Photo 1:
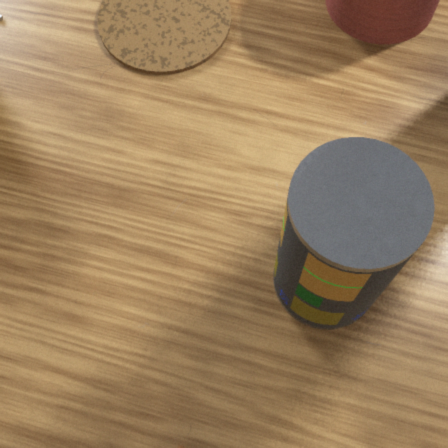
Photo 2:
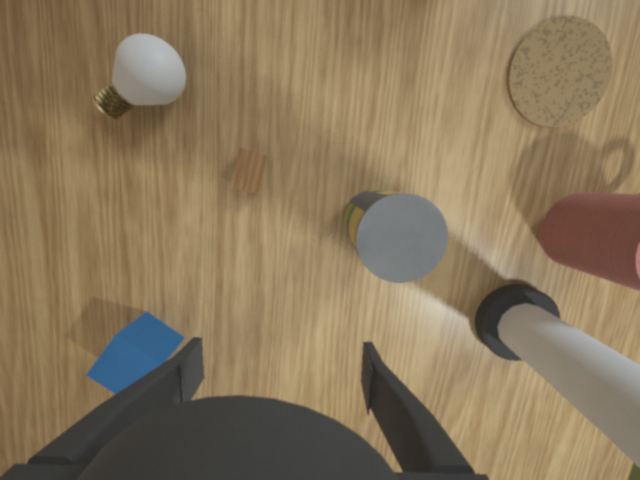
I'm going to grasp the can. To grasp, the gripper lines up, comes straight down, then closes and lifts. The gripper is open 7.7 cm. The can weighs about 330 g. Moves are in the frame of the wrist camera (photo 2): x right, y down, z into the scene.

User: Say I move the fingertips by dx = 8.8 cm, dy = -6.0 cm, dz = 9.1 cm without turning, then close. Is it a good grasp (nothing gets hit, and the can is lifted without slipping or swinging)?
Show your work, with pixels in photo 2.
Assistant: Open fingertips: [359, 236] and [455, 238]
Their height above the table: 9.9 cm
Way in: a finger hits the can at [364, 227].
Answer: No
